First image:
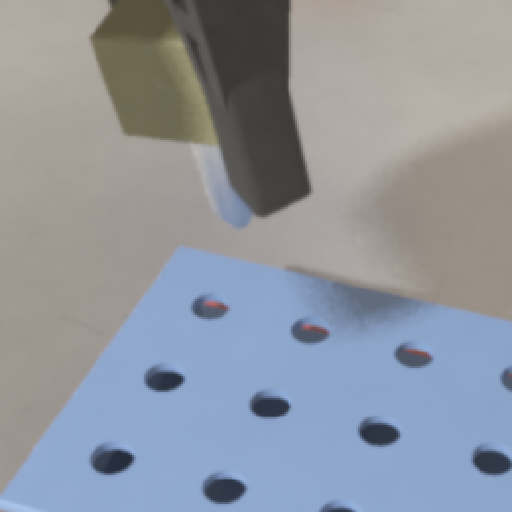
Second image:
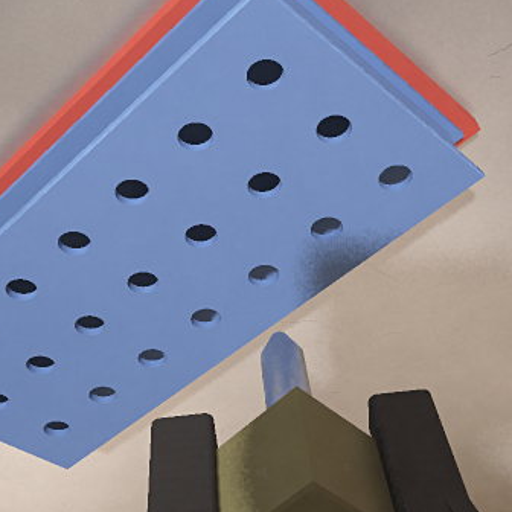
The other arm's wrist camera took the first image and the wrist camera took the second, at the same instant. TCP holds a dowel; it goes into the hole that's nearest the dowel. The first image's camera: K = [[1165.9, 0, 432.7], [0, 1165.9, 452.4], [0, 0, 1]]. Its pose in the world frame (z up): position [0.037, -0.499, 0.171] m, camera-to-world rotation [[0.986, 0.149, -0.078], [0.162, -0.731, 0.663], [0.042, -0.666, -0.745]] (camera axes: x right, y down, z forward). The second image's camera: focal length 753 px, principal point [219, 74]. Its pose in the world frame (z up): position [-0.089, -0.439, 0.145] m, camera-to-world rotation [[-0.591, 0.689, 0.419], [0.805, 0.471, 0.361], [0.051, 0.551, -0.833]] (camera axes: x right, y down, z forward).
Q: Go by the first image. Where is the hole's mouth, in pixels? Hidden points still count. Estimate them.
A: [270, 403]
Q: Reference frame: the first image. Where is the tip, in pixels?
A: [240, 222]
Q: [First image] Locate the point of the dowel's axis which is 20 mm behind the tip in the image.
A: [208, 110]
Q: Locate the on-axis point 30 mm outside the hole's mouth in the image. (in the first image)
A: [258, 271]
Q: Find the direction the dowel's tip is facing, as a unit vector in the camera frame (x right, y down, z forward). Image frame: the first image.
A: [0.09, 0.61, 0.79]
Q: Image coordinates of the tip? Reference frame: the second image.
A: [279, 337]
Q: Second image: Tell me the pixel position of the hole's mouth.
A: [264, 185]
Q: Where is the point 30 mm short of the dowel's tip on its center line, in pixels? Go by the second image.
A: [304, 502]
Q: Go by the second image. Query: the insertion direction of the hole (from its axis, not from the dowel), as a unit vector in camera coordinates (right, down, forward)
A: [-0.05, -0.55, 0.83]
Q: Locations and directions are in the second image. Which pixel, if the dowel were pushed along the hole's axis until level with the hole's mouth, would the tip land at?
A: [256, 176]
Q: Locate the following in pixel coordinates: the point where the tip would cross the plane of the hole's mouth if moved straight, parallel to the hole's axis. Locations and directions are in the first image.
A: [259, 414]
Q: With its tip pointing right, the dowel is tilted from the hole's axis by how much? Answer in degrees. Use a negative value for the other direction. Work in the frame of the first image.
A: 8
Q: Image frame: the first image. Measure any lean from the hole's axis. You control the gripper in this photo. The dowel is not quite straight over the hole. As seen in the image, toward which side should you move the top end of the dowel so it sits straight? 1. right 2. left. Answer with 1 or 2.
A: 1
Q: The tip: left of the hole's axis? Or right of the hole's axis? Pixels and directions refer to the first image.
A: left
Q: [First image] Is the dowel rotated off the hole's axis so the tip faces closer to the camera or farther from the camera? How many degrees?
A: farther, 3°
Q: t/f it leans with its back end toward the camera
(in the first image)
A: true
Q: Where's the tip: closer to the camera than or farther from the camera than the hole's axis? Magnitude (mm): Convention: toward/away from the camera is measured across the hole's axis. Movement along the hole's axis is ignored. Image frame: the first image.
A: closer, 2.6 mm
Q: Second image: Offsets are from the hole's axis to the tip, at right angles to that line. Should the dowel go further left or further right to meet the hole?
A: right
